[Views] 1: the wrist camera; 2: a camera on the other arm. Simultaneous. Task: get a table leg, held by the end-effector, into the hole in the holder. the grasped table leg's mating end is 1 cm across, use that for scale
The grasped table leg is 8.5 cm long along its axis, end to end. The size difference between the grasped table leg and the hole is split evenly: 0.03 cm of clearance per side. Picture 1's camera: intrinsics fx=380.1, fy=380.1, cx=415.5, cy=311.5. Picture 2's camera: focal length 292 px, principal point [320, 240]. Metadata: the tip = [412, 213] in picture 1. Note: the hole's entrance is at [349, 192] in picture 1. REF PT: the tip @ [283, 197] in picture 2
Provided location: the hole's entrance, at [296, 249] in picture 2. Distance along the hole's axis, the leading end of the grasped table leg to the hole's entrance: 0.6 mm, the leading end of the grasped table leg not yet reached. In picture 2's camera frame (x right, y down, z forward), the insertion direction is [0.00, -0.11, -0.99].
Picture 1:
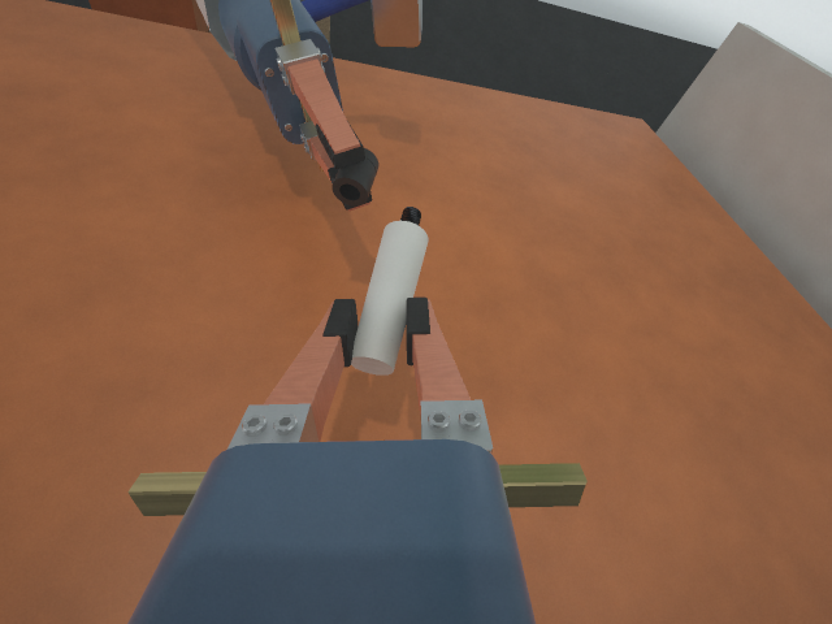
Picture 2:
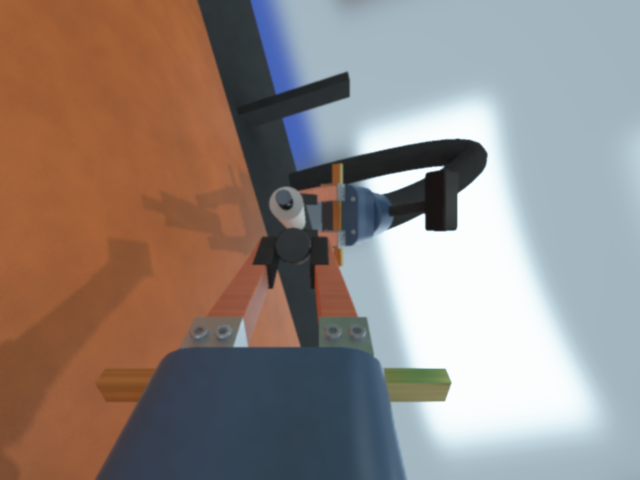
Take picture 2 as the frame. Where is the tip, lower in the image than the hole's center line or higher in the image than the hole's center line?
higher

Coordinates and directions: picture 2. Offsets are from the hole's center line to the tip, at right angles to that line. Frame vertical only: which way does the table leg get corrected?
Toward the bottom
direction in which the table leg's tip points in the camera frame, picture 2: [0.00, -0.11, -0.99]

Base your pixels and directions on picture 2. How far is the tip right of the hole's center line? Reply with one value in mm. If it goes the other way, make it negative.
-8

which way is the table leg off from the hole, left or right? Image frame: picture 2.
left
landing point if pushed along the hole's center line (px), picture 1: [412, 212]
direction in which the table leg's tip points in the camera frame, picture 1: [0.19, -0.86, 0.48]
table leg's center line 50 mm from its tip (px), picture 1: [390, 294]

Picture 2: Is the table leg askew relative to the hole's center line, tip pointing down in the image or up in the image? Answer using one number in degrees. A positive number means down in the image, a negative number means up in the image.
0.0
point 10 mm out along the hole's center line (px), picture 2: [297, 250]
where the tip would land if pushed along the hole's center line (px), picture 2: [283, 196]
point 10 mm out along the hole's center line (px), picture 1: [344, 206]
